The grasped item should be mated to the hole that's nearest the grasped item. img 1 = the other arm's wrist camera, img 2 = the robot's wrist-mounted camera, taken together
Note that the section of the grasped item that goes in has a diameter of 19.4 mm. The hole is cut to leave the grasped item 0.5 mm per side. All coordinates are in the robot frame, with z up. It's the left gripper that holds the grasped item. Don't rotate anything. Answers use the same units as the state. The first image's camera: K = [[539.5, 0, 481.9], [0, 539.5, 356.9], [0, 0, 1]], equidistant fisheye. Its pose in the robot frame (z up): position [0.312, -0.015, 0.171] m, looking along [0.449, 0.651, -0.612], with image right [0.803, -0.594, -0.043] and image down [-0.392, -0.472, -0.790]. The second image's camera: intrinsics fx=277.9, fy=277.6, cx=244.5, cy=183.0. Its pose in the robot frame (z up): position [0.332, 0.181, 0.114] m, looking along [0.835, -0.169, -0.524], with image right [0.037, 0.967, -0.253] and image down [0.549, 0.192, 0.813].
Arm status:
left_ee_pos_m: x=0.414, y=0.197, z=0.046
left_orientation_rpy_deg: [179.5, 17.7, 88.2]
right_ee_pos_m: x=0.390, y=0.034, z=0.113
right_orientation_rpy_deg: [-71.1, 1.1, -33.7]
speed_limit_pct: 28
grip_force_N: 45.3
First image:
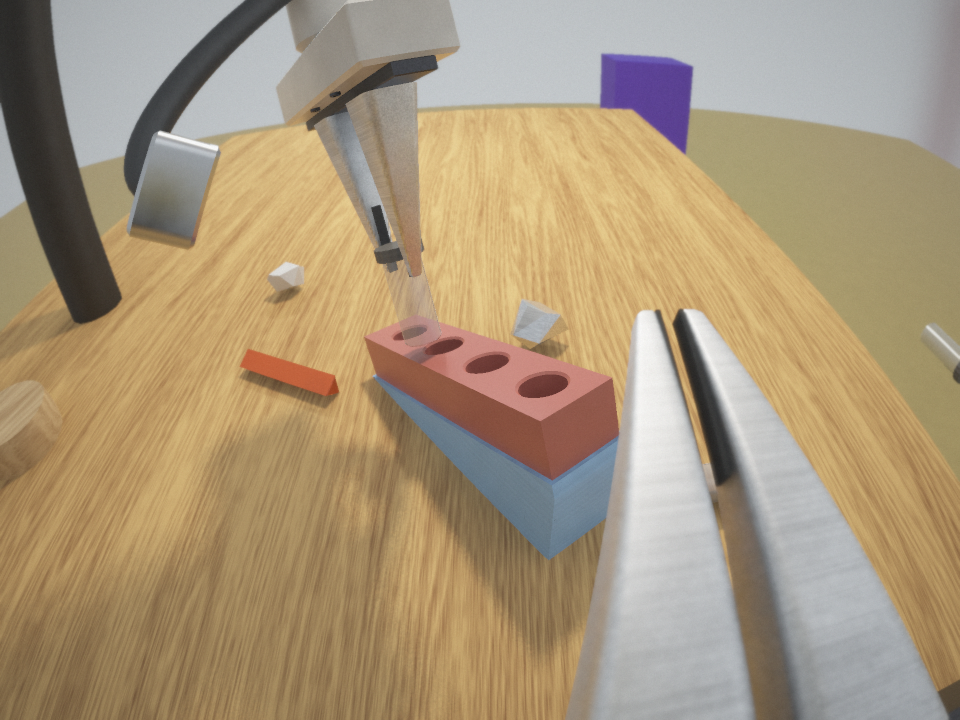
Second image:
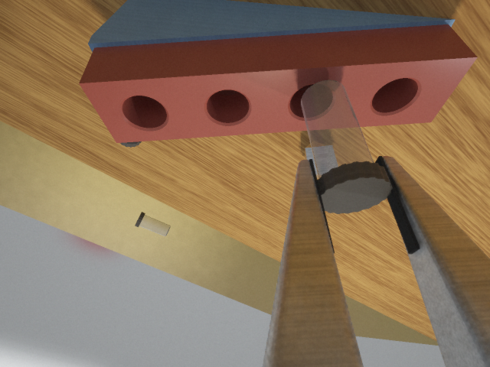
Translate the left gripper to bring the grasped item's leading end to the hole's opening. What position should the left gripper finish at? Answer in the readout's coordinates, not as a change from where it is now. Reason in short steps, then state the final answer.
Now at x=0.414, y=0.197, z=0.046
Move by x=0.009, y=-0.004, z=-0.006
x: 0.414 + 0.009 = 0.423
y: 0.197 - 0.004 = 0.193
z: 0.046 - 0.006 = 0.040
So: x=0.423, y=0.193, z=0.040
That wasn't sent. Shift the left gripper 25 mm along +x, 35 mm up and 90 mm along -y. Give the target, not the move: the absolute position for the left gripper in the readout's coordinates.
x=0.439, y=0.107, z=0.081
